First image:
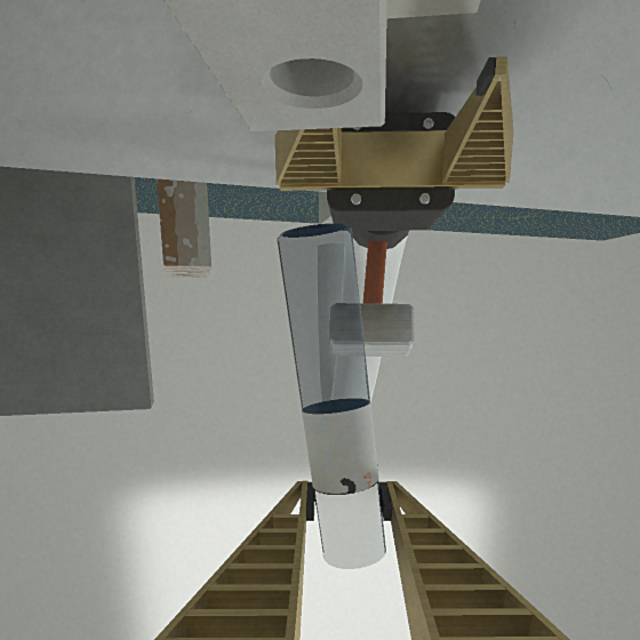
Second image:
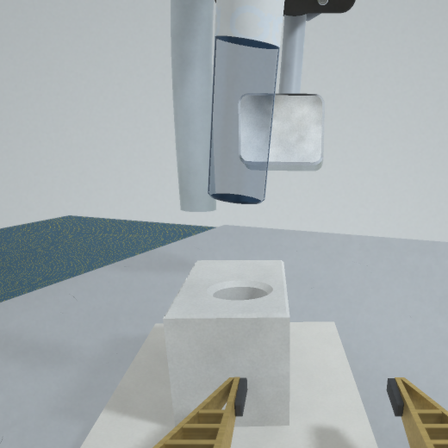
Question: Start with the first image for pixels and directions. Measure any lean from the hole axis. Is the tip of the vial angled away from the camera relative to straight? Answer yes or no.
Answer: no
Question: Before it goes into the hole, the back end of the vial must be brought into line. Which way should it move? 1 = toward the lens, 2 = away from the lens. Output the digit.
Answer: 1
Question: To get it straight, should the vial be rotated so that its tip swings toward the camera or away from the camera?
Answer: Away from the camera
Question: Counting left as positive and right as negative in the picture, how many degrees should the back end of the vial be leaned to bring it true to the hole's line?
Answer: 7°
